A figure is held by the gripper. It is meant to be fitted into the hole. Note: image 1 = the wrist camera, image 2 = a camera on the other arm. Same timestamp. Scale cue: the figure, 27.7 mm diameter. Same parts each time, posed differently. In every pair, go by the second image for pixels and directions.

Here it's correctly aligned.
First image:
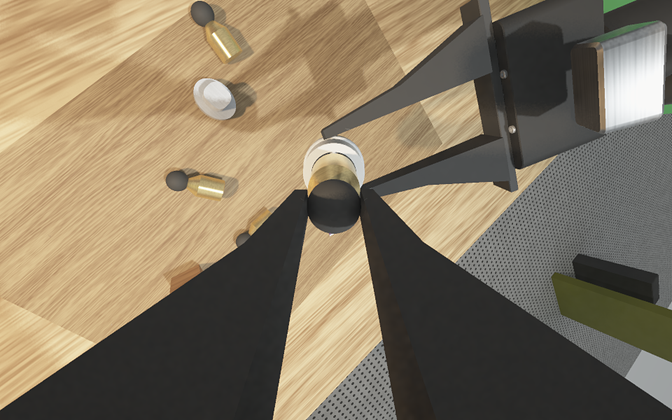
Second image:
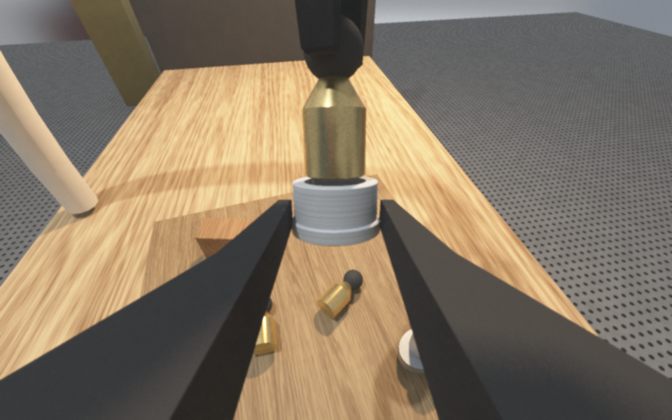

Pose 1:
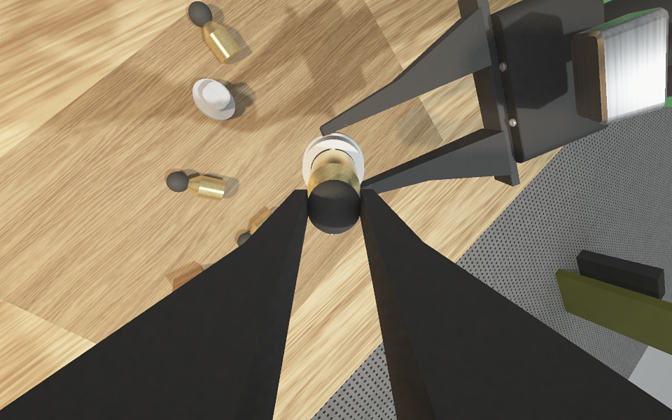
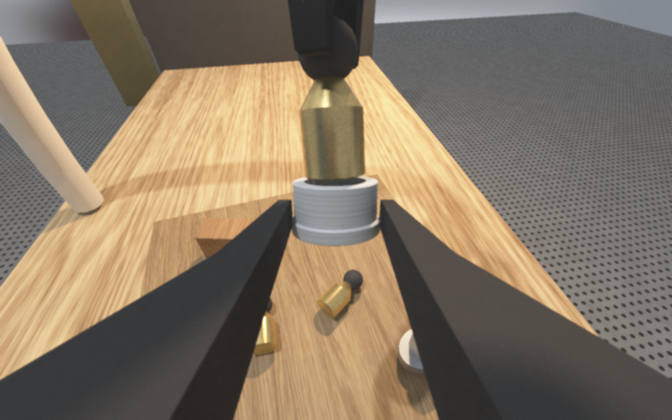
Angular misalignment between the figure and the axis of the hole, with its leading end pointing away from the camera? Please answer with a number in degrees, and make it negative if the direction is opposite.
-1

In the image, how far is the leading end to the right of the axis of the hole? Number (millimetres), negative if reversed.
0
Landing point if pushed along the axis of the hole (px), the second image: (335, 180)
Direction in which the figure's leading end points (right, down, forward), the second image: [0.06, 0.97, 0.24]
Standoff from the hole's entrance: 2 mm

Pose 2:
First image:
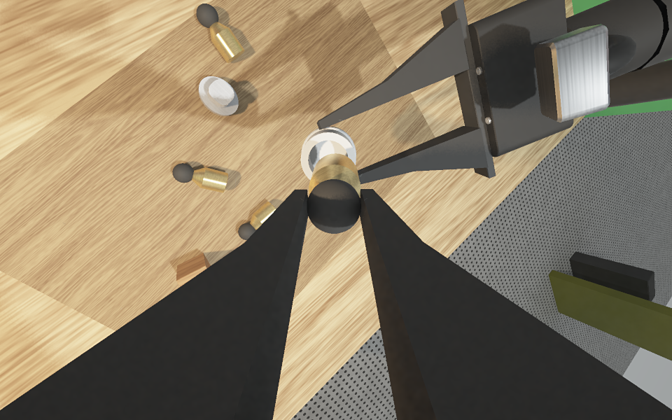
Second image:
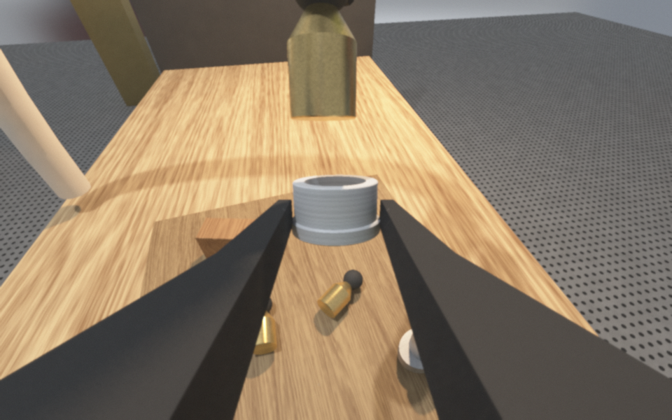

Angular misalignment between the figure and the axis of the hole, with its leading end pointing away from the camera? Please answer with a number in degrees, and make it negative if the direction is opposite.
-1

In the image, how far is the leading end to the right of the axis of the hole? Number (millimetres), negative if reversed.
-5
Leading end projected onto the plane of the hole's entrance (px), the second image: (324, 182)
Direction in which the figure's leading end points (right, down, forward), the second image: [0.01, 0.97, 0.24]
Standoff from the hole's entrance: 27 mm
